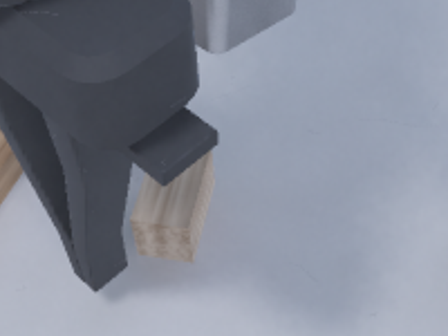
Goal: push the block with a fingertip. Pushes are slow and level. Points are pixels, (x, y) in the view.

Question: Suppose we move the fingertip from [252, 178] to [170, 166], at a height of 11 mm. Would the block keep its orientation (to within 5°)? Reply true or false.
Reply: false
